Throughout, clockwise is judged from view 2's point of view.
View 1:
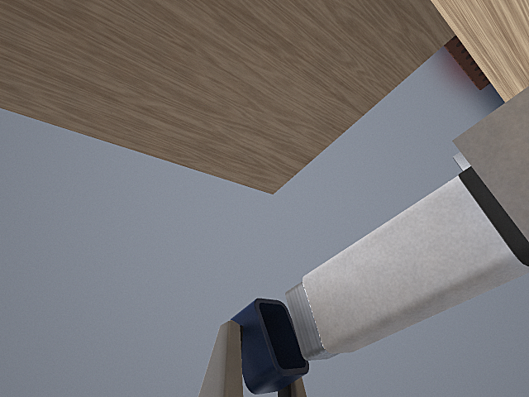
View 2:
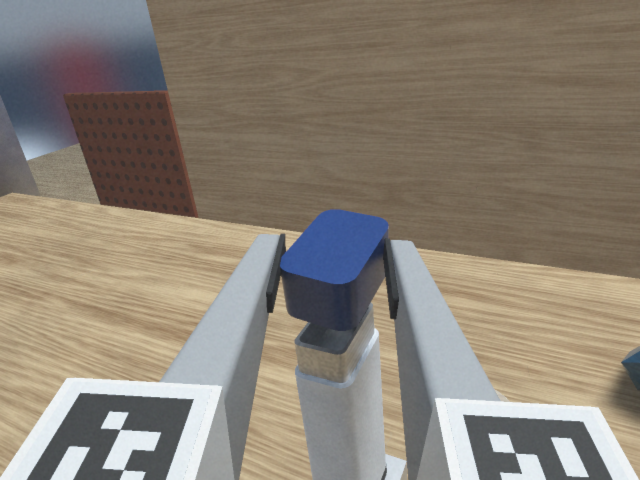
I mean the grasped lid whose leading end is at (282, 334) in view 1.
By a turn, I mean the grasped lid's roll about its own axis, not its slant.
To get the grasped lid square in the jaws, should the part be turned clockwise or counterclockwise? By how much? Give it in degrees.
counterclockwise, 23 degrees

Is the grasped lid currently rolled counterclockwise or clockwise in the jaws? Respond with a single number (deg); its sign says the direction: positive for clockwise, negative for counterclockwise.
23
